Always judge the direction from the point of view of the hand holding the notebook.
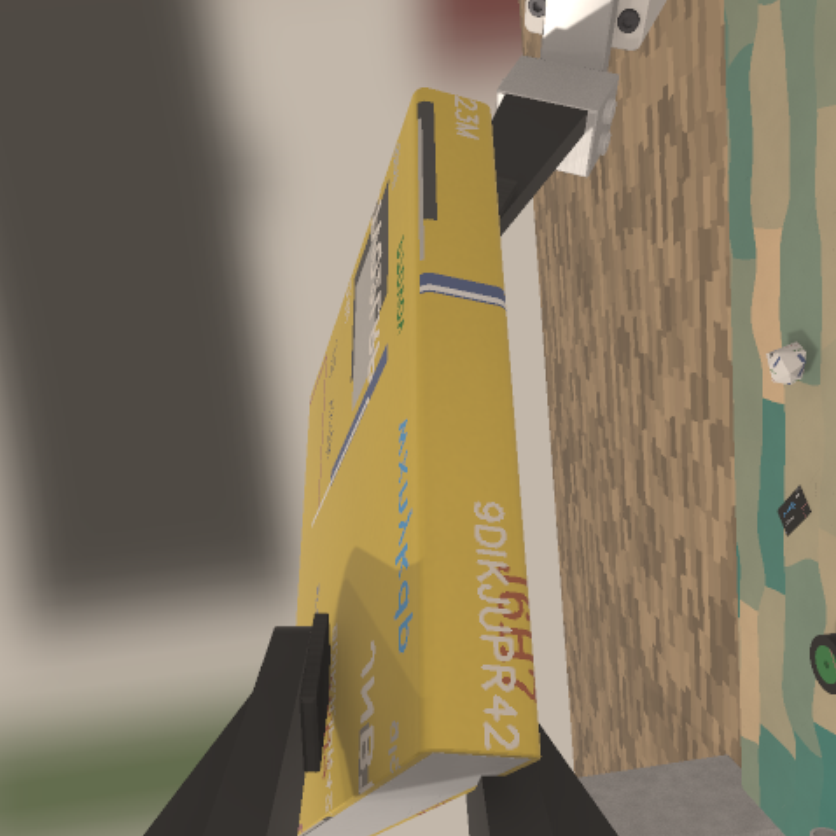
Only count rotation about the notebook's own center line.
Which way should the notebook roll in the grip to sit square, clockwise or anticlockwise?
anticlockwise

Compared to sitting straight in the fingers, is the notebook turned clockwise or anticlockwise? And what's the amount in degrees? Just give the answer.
clockwise, 16°
